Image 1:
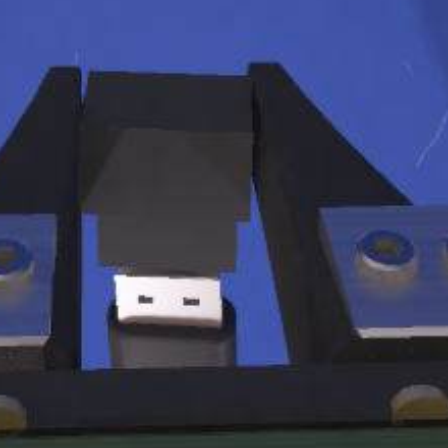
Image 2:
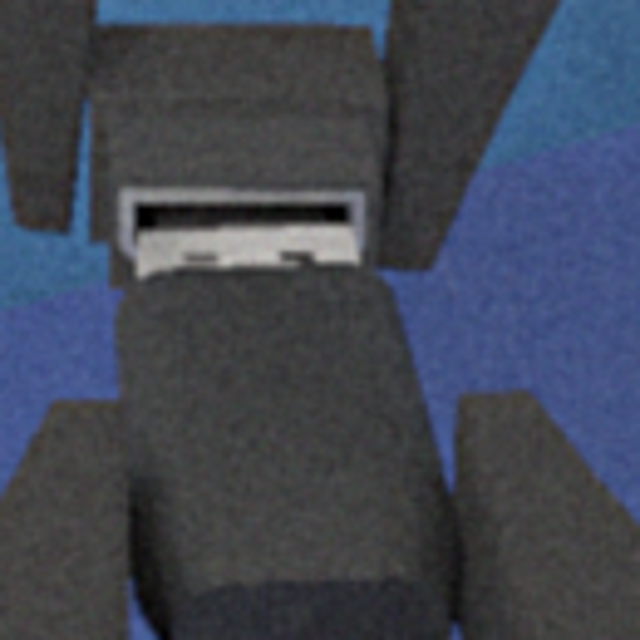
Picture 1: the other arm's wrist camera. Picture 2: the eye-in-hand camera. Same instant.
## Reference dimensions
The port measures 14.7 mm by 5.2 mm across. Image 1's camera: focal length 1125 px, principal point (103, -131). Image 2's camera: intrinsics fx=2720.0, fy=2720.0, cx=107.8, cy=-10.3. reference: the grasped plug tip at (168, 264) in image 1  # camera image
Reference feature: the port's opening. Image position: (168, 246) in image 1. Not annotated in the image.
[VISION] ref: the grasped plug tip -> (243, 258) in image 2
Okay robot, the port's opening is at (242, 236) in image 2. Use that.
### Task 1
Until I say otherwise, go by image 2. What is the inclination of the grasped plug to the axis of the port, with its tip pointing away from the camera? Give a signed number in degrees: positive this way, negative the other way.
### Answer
0
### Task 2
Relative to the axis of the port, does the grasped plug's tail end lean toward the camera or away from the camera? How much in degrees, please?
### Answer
0 degrees
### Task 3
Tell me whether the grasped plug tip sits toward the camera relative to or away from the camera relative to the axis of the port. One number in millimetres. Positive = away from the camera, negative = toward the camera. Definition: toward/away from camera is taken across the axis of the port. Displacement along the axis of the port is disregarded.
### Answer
0.0
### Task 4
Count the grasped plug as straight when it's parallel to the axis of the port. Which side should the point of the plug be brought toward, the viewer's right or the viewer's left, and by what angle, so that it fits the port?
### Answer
The viewer's right, 2°
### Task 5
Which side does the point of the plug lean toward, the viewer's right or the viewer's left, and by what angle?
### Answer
The viewer's left, 2°
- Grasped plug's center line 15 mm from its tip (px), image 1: (172, 344)
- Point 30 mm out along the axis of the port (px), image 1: (169, 402)
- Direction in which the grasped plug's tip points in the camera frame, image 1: [-0.07, -0.90, -0.43]
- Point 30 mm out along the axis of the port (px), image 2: (264, 473)
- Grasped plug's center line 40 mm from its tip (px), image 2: (305, 608)
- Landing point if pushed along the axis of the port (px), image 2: (241, 235)
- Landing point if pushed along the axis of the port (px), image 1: (168, 246)
